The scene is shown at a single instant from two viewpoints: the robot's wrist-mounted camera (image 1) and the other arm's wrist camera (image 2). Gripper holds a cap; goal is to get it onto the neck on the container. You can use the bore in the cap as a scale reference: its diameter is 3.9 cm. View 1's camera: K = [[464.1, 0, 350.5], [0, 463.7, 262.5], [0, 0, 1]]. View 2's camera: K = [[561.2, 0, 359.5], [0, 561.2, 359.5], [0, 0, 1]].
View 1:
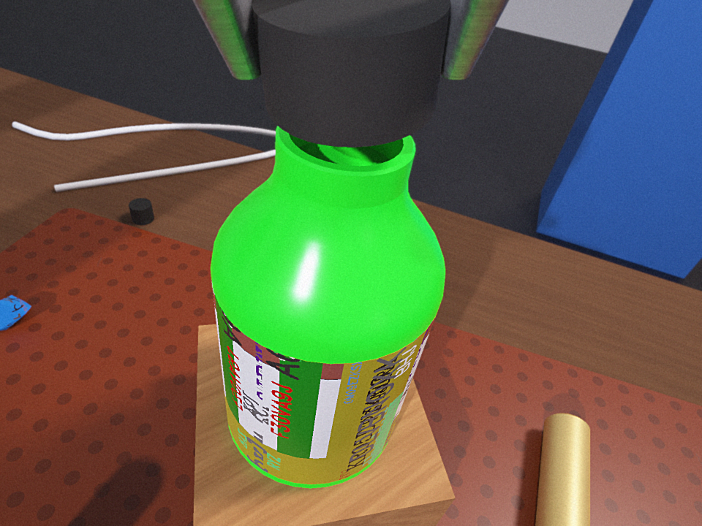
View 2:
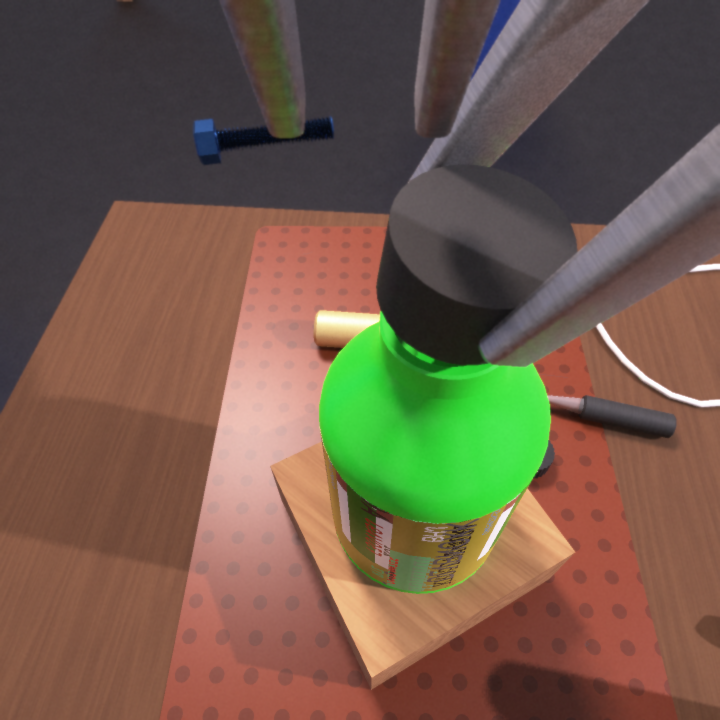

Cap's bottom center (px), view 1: (350, 100)
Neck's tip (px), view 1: (346, 135)
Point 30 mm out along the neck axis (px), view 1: (362, 12)
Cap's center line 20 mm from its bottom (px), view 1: (350, 15)
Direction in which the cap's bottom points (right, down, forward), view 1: [0.00, 0.68, 0.73]
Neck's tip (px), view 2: (448, 320)
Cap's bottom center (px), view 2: (457, 294)
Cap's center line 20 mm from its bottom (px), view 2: (479, 241)
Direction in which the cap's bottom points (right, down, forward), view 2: [-0.09, 0.50, 0.86]
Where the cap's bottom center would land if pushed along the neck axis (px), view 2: (452, 319)
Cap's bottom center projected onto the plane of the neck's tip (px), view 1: (346, 137)
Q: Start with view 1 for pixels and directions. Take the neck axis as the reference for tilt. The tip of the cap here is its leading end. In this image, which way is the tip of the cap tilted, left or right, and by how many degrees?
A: Right, 7 degrees
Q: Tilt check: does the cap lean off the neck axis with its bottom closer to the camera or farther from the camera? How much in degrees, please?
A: Farther, 5 degrees
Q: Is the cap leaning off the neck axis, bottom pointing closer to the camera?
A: No
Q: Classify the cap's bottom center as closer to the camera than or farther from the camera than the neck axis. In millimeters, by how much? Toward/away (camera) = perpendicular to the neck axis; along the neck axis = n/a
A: Closer, 1 mm
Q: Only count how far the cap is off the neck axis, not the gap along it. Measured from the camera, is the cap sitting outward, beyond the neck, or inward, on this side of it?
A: Inward
